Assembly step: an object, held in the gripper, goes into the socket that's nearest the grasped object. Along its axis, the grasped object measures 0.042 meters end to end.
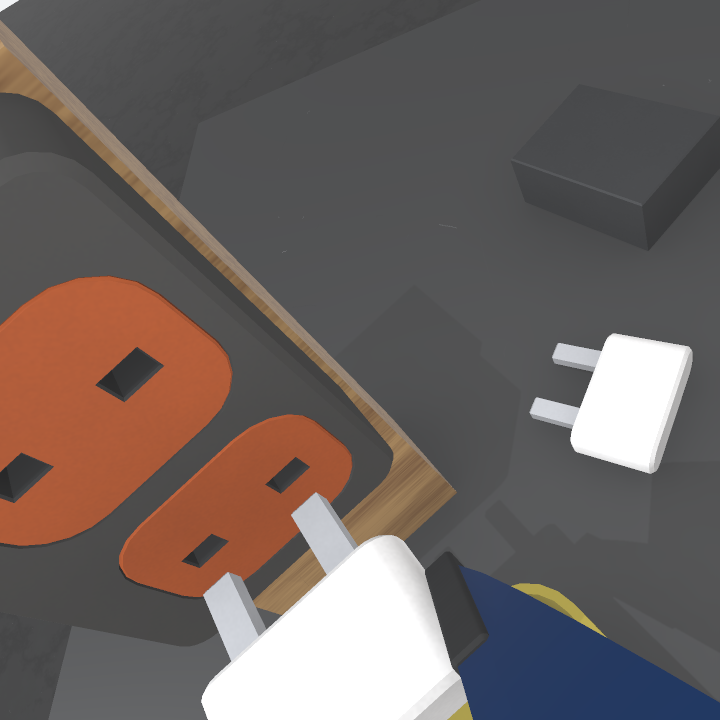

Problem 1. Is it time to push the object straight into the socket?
Yes. It's lined up and straight, so guide it straight in.

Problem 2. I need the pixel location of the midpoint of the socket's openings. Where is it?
[246, 513]

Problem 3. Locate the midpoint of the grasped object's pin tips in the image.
[264, 544]

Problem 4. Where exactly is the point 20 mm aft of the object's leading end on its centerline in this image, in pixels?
[313, 634]

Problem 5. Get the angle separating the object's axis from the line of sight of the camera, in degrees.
57

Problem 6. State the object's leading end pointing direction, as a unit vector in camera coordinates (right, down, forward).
[-0.51, -0.56, 0.65]

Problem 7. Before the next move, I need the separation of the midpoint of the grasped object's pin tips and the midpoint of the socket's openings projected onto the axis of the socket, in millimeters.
8

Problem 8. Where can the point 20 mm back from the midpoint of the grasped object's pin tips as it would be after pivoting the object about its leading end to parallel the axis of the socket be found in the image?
[314, 634]

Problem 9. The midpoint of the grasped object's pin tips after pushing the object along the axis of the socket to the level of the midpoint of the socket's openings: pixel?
[247, 512]
